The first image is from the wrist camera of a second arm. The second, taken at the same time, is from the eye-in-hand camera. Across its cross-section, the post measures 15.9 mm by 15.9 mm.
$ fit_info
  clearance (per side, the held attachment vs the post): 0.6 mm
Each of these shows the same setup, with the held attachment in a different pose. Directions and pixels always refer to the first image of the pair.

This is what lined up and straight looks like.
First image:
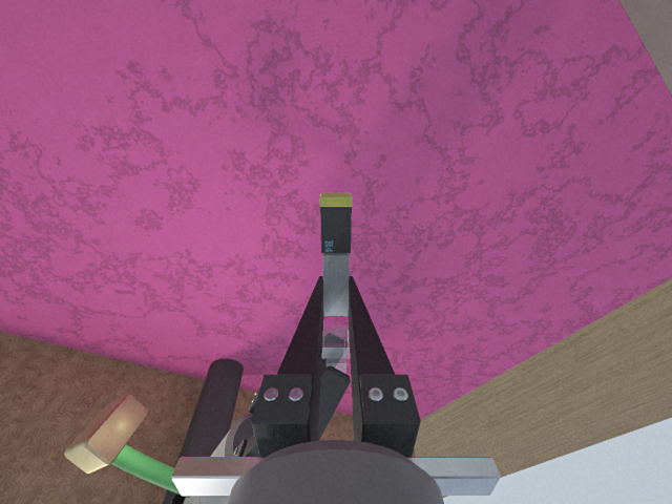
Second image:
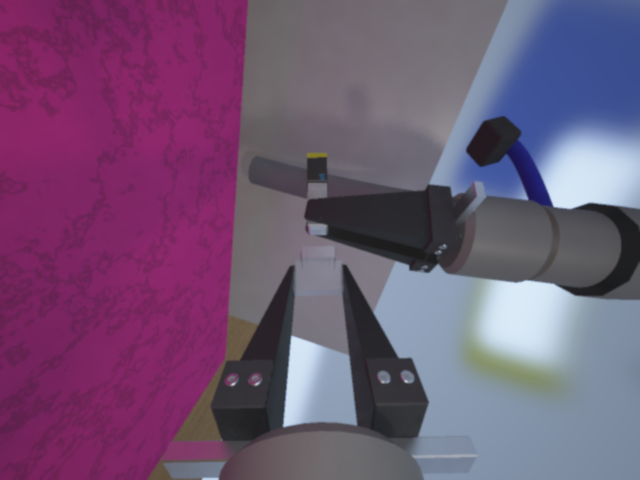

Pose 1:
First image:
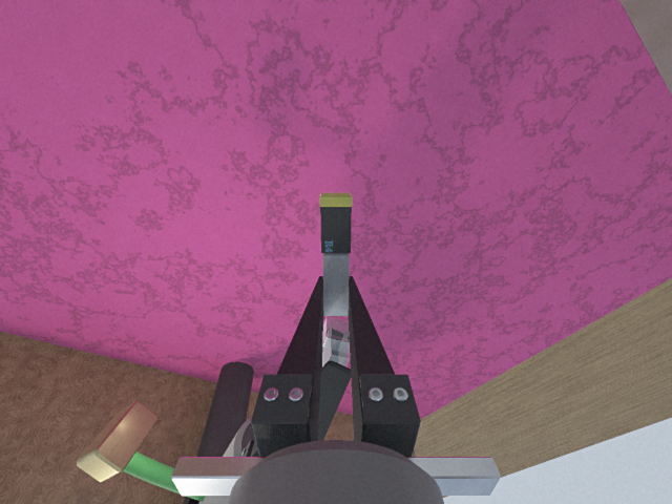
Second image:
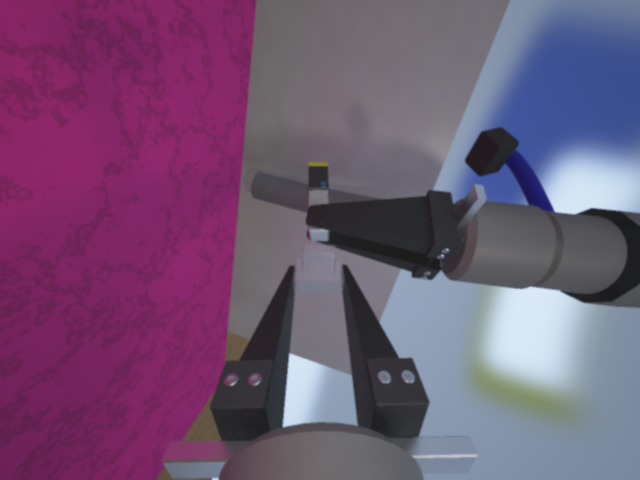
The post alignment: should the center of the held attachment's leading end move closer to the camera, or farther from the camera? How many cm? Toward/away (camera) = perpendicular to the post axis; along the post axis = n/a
closer, 0.05 cm
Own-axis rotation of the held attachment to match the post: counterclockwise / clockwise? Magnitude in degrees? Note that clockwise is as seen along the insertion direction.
counterclockwise, 2°
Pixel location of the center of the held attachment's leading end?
(343, 329)

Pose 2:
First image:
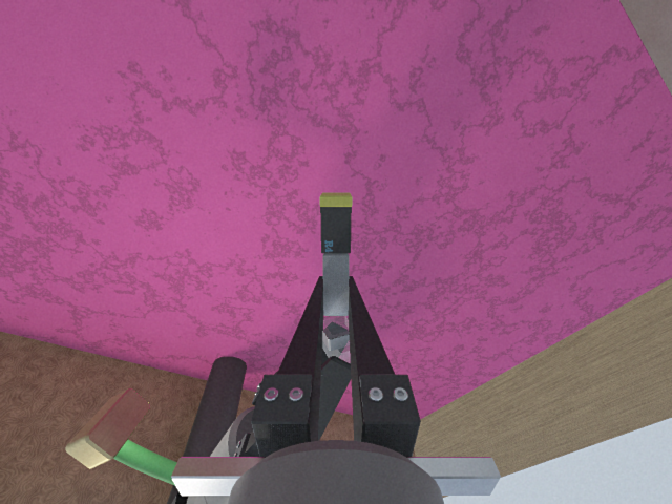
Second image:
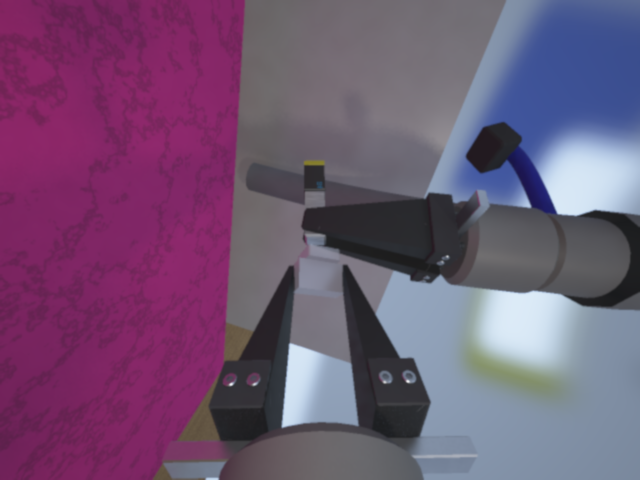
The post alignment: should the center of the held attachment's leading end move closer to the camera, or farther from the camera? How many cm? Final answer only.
farther, 0.18 cm
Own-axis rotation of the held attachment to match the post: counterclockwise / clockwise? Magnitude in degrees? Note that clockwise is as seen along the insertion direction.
counterclockwise, 23°
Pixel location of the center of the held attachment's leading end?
(339, 324)

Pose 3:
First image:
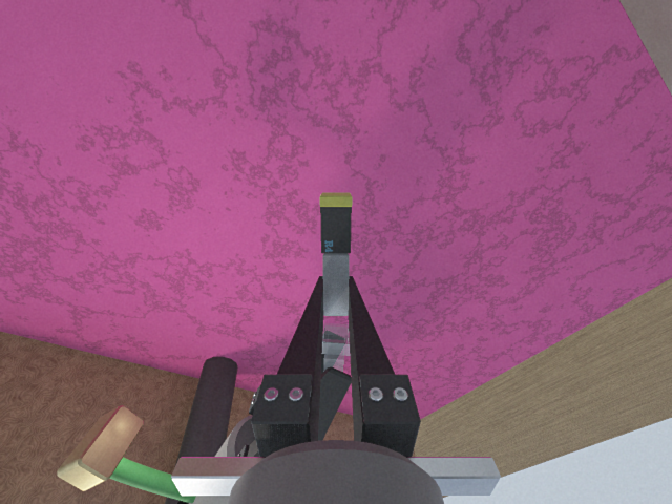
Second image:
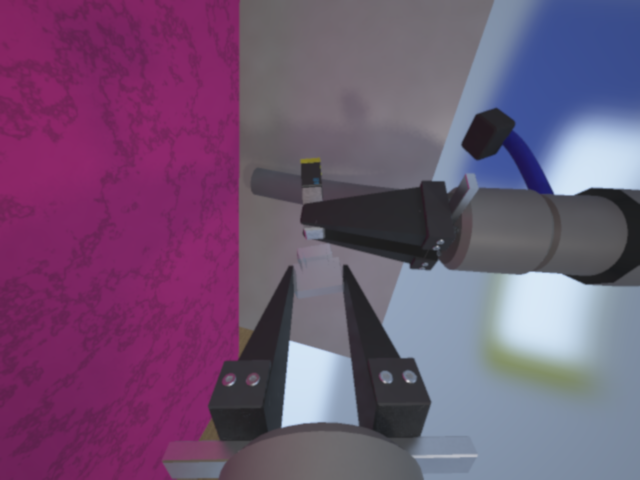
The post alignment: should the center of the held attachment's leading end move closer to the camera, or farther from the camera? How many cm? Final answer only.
0.00 cm
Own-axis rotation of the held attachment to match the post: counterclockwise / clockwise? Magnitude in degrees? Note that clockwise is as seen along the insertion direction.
clockwise, 3°
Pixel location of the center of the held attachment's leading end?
(336, 332)

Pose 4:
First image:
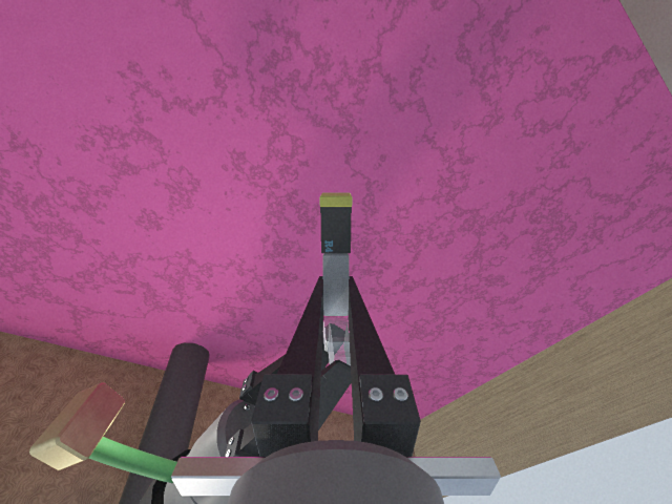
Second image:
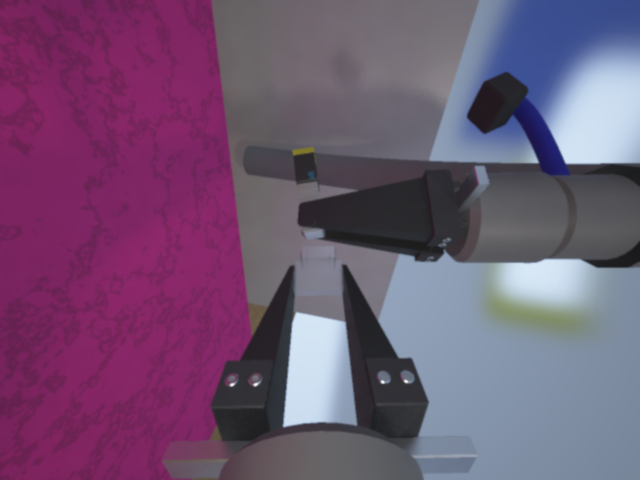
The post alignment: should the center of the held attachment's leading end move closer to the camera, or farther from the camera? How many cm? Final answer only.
farther, 0.10 cm
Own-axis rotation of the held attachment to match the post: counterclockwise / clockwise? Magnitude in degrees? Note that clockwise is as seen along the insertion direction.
counterclockwise, 6°
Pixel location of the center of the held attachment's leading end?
(342, 328)
